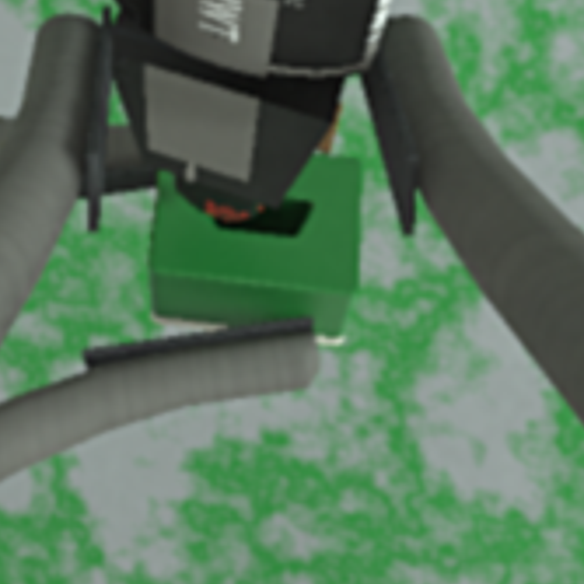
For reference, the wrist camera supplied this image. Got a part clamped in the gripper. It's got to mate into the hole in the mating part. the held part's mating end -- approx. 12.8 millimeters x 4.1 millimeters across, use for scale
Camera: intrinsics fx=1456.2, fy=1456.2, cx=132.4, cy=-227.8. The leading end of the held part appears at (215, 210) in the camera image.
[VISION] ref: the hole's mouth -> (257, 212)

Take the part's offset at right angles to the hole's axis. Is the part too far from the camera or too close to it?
Too close to the camera, by 2.1 mm.

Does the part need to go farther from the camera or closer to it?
Farther from the camera, by 2.1 mm.

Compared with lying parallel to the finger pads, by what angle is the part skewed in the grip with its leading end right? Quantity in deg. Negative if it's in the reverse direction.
-1

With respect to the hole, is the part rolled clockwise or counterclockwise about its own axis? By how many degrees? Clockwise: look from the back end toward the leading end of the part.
Clockwise, 12 deg

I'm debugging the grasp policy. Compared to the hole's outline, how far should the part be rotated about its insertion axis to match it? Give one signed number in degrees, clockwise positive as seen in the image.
-12°

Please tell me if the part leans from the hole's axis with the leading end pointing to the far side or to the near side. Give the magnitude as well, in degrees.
Near side, 2 deg

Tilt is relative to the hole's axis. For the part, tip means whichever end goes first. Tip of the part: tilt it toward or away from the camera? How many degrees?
Away, 2°
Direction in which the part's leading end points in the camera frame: [0.00, 0.62, 0.79]
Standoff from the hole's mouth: 5.4 mm
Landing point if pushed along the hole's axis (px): (214, 224)
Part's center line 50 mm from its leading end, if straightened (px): (224, 35)
